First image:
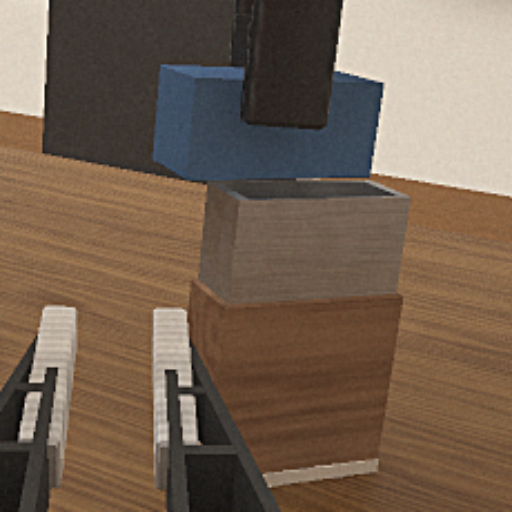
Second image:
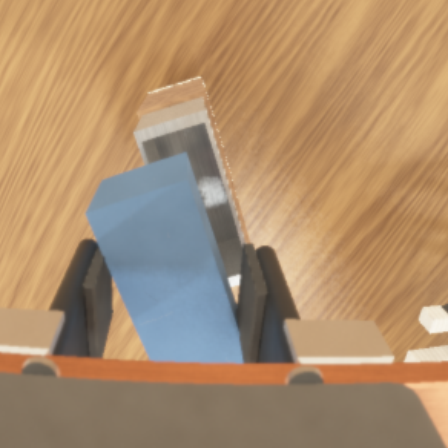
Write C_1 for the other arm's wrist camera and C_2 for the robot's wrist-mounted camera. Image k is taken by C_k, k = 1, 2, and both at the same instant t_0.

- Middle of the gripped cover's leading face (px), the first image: (260, 168)
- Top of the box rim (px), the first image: (309, 189)
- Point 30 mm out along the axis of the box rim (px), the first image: (325, 64)
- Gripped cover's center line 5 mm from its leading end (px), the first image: (263, 148)
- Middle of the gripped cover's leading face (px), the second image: (177, 257)
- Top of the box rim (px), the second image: (198, 209)
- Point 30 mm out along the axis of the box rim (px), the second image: (201, 263)
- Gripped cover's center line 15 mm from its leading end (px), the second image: (177, 286)
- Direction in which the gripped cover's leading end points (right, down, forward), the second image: [-0.06, -0.42, 0.90]
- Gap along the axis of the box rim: 3.2 mm
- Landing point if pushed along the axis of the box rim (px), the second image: (177, 251)
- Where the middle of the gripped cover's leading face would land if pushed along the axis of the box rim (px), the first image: (259, 181)
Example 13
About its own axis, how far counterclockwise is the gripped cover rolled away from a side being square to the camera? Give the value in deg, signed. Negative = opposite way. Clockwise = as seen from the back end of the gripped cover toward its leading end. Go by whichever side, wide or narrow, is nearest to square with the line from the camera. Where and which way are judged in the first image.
29
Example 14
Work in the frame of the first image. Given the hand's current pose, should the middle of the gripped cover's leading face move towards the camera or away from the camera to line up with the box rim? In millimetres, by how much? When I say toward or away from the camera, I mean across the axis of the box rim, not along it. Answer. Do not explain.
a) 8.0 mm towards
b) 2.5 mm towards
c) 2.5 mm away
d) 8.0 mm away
b
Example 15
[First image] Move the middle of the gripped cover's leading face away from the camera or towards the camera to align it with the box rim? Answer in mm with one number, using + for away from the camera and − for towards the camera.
-2.5
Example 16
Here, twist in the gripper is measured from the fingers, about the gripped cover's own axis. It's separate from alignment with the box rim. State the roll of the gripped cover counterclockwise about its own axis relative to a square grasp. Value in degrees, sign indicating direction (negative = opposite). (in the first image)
21
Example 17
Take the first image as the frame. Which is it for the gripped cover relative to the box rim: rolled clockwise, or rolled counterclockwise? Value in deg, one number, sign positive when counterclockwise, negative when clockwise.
1
